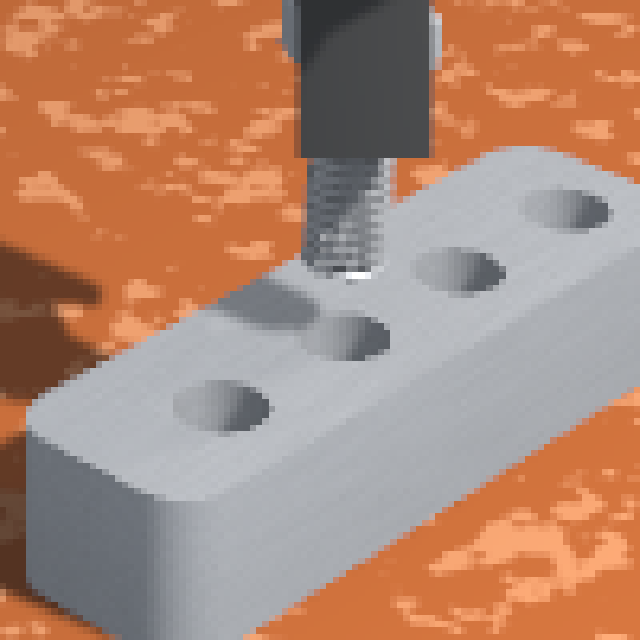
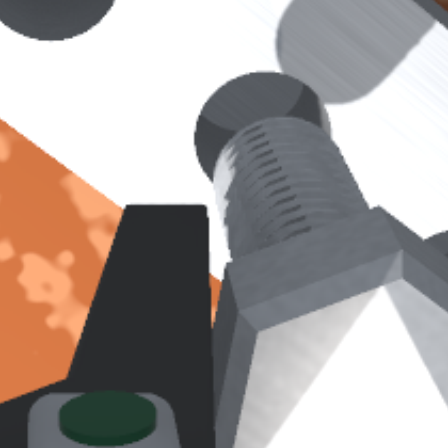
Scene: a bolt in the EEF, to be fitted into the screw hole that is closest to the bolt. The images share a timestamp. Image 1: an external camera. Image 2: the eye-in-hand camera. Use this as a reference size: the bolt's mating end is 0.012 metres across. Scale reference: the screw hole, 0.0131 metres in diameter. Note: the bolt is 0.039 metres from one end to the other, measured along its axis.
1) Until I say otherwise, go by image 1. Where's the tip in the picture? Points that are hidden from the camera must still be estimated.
x=343, y=262
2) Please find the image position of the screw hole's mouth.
x=343, y=336
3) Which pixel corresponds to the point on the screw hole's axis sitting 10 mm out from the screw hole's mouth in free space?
x=345, y=271
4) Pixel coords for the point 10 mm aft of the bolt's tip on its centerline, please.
x=348, y=195
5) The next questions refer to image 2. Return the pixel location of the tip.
x=278, y=176
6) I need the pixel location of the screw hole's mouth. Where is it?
x=263, y=137
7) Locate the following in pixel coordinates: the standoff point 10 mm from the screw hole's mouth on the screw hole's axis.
x=273, y=174
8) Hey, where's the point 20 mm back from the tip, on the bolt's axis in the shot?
x=318, y=279
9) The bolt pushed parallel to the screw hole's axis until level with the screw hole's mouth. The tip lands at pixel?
x=266, y=134
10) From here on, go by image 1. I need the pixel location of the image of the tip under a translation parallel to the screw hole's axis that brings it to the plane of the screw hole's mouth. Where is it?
x=341, y=335
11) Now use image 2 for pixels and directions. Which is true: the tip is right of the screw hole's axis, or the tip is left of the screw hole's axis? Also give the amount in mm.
0 mm
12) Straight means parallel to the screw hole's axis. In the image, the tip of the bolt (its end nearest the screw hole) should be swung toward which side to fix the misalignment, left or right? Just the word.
right
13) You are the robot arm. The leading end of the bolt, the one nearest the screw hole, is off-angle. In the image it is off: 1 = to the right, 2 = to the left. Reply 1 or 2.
2
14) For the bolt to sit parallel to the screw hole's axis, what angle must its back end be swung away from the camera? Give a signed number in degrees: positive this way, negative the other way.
-3
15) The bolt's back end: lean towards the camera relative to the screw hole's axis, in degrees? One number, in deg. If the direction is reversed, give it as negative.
-3
